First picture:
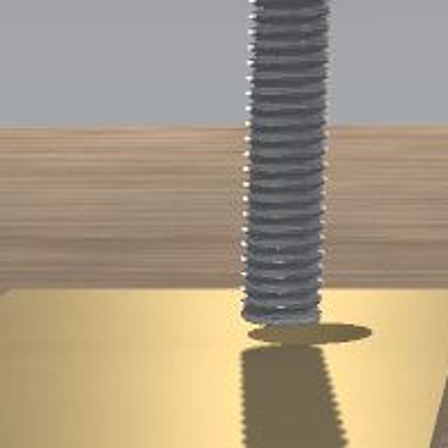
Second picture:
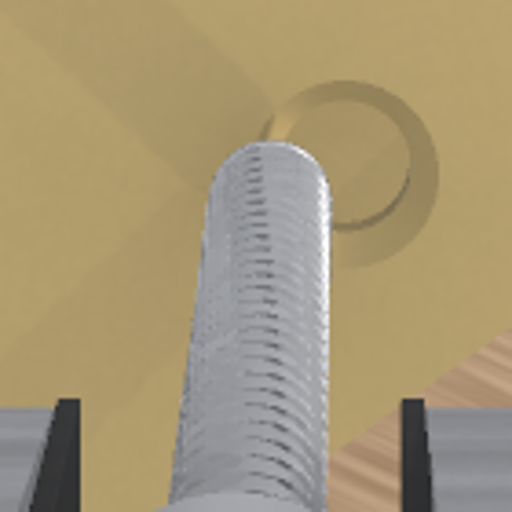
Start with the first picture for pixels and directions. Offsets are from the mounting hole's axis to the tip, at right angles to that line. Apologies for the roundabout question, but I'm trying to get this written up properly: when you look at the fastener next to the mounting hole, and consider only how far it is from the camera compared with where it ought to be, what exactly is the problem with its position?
It's too close to the camera
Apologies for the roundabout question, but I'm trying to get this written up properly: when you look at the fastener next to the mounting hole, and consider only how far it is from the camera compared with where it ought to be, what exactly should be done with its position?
Move it farther from the camera
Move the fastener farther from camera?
Yes
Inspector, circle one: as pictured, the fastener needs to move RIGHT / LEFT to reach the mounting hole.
Right
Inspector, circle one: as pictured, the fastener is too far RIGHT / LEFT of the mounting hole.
Left
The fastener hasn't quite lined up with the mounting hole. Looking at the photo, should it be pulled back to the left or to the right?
It should be pulled back to the right.
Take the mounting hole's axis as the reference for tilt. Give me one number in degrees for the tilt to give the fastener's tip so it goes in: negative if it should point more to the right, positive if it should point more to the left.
-3°
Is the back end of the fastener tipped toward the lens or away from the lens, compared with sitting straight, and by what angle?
Toward the lens, 3°
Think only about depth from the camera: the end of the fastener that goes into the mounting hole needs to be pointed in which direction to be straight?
Toward the camera
